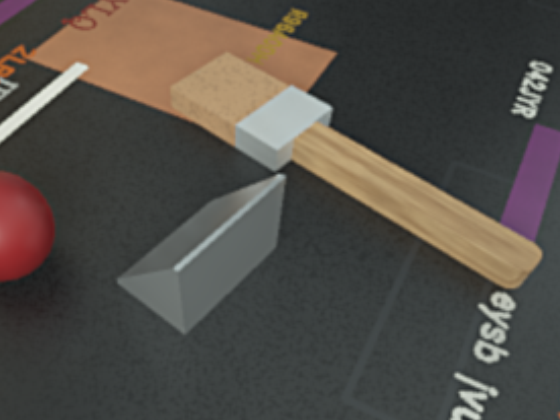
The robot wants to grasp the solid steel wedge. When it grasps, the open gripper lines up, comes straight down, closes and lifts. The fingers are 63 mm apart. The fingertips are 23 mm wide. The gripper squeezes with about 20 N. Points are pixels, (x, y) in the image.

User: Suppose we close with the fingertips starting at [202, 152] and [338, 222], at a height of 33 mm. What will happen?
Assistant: It swings in the fingers, since they grip too far from its center of mass.
